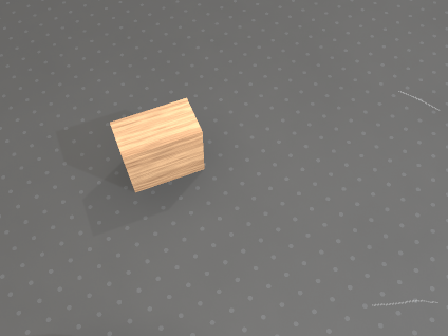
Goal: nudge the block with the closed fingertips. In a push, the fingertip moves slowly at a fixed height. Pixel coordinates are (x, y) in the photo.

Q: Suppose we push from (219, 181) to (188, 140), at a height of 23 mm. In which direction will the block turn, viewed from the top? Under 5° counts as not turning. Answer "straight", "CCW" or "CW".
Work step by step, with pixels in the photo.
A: In the photo, it goes mostly up.
The center of mass is at (160, 147). Projected to the push's height, it's at (159, 143).
The push's line passes right of the center of mass.
Pushing up, right of the center of mass, turns it counterclockwise.
Answer: CCW
